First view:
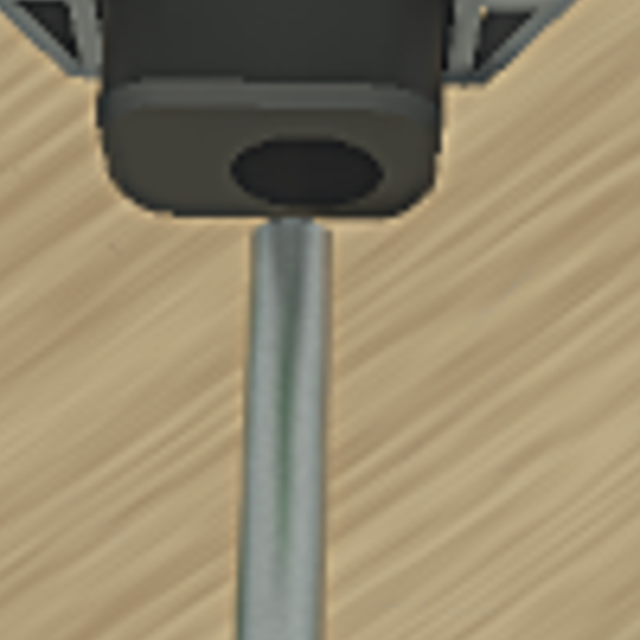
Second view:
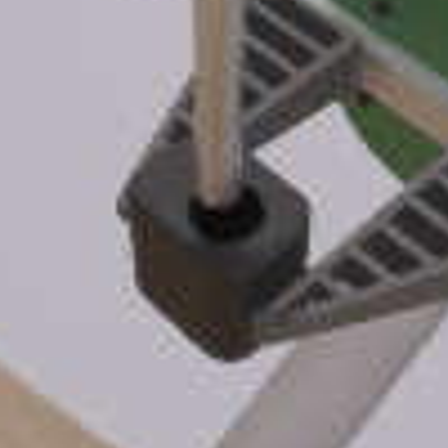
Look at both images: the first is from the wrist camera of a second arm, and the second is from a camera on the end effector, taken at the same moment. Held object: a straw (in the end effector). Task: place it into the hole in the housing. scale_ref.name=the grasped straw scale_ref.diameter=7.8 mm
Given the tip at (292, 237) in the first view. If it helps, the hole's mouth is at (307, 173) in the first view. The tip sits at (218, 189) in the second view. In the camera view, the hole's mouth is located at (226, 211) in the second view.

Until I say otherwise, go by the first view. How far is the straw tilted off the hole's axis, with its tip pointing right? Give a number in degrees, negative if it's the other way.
-0.1
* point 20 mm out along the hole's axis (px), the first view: (301, 372)
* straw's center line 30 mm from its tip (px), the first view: (282, 551)
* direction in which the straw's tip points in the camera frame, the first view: [0.02, -0.87, 0.50]
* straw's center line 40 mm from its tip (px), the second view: (218, 28)
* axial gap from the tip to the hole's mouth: 6.2 mm
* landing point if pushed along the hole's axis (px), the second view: (218, 210)
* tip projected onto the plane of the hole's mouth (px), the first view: (294, 178)
